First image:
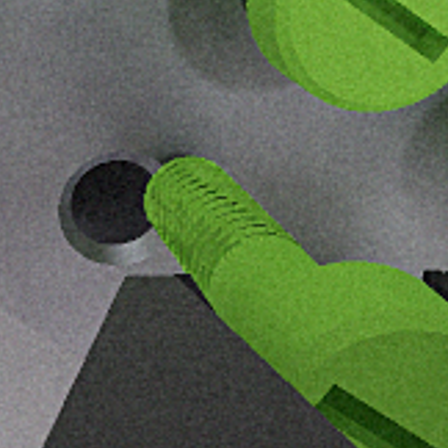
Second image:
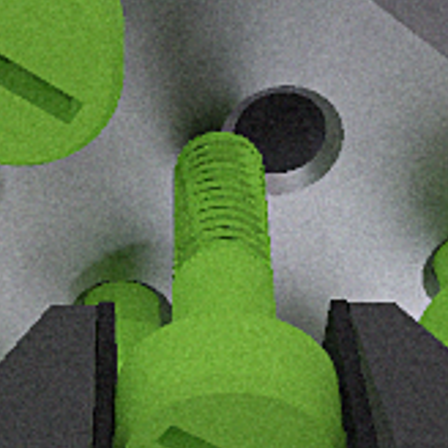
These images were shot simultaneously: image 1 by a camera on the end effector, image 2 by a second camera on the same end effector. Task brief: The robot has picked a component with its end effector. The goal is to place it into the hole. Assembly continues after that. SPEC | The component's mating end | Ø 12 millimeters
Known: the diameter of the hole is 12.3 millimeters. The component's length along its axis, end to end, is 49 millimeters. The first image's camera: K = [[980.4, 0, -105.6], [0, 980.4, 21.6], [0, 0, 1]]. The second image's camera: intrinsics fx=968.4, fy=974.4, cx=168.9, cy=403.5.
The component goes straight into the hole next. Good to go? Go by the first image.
No. Tilt the component's rear end 2 degrees left, pivoting on its tip. Shift the component 8.1 mm left and 2.6 mm down in the image. Then push it straight in.
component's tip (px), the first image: [186, 197]
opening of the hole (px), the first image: [119, 209]
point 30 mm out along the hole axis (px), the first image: [188, 328]
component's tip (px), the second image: [219, 169]
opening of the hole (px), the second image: [281, 142]
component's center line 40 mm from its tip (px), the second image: [226, 393]
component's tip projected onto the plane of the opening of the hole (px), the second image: [218, 159]
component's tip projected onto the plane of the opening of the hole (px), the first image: [181, 190]
